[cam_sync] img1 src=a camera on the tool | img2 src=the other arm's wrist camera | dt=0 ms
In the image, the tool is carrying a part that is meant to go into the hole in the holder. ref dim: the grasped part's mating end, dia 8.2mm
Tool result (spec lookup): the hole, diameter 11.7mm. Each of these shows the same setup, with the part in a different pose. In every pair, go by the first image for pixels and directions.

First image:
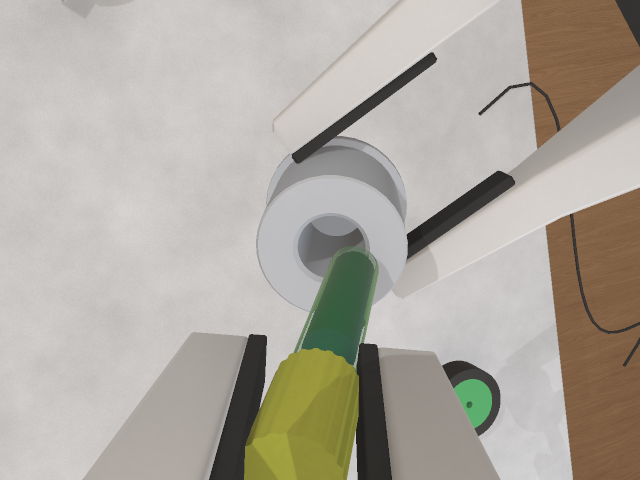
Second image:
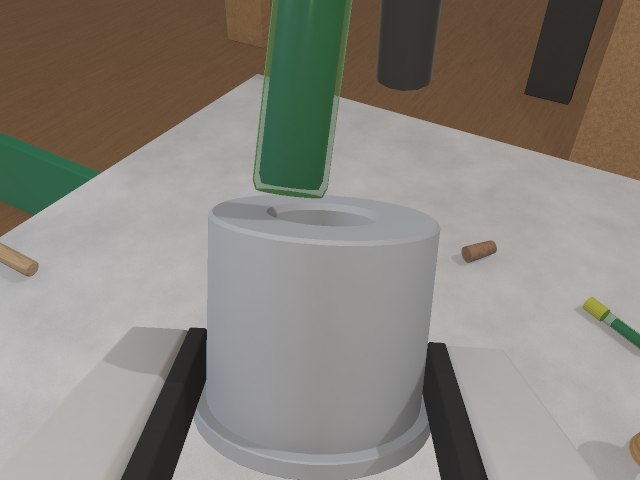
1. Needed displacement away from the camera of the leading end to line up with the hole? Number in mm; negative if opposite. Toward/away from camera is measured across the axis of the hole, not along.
-2
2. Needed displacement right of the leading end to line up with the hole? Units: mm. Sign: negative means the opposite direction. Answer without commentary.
-4
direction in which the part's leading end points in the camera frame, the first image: [0.18, -0.36, 0.92]

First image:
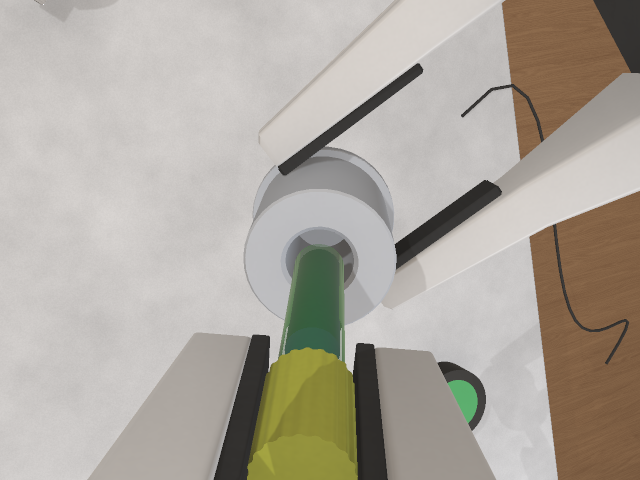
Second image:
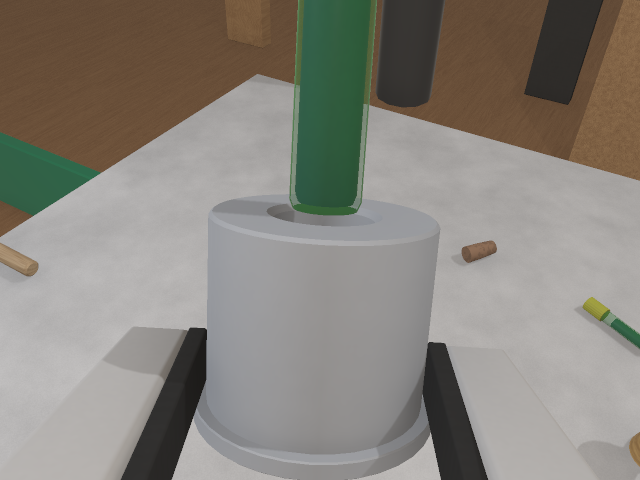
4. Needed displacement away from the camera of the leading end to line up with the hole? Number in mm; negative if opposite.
0
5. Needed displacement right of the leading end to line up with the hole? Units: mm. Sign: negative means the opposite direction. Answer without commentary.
0
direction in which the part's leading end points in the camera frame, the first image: [0.03, -0.37, 0.93]

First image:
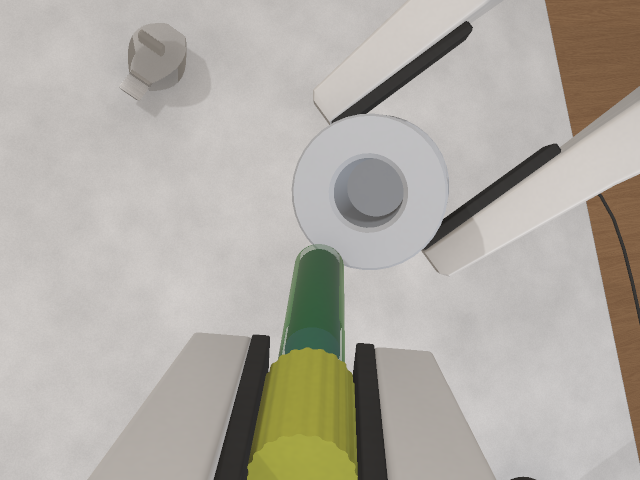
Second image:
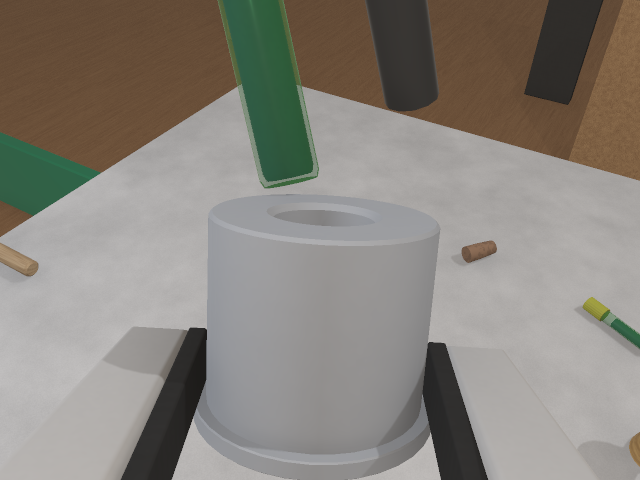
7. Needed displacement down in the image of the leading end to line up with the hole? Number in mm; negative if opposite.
-12
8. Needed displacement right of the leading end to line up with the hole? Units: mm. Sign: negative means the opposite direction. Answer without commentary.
+8
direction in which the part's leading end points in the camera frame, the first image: [0.03, -0.37, 0.93]

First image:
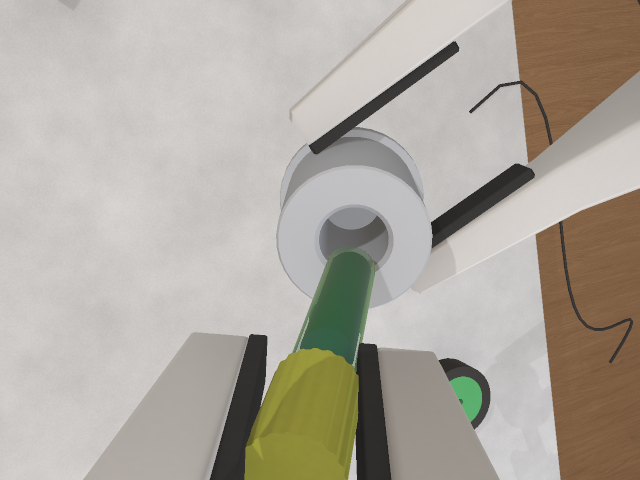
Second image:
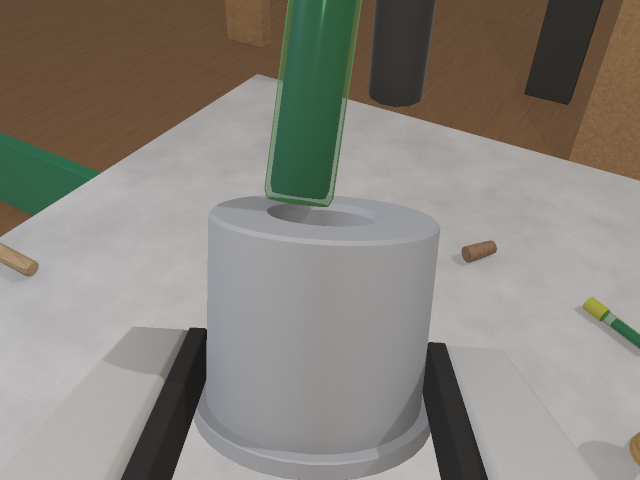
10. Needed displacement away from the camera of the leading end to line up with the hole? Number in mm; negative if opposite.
-4
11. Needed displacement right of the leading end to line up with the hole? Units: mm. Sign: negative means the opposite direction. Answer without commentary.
+1
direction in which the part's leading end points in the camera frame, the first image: [0.16, -0.36, 0.92]

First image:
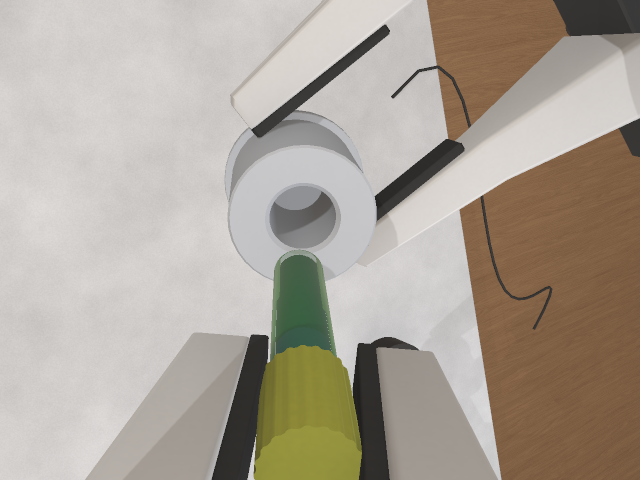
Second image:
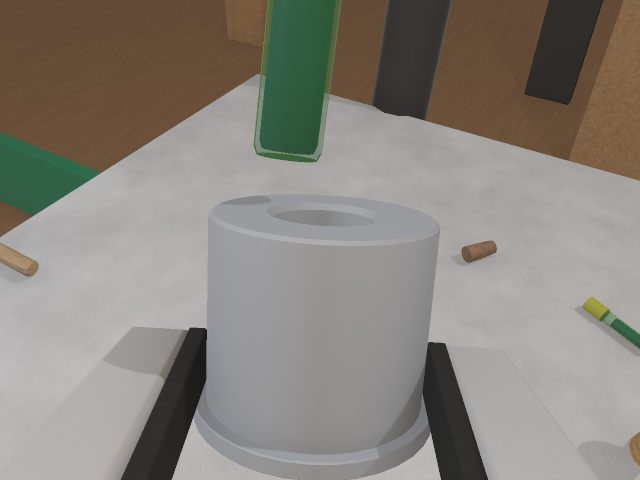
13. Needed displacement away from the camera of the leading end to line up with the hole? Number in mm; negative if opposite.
-7
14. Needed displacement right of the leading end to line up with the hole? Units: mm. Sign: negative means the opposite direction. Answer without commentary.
+2
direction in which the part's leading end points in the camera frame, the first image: [-0.06, -0.33, 0.94]

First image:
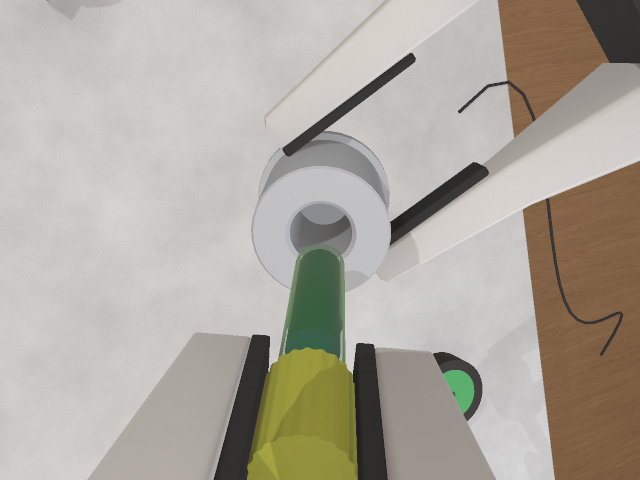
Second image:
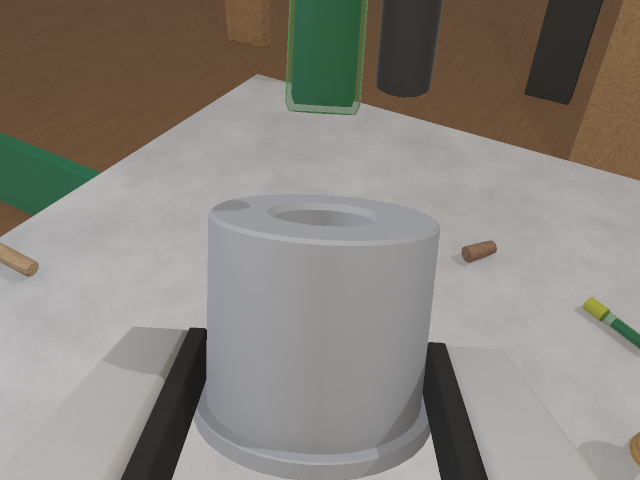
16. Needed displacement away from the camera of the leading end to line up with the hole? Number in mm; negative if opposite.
-1
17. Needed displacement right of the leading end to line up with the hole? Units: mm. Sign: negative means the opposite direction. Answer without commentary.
0
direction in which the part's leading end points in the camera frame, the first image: [0.04, -0.37, 0.93]
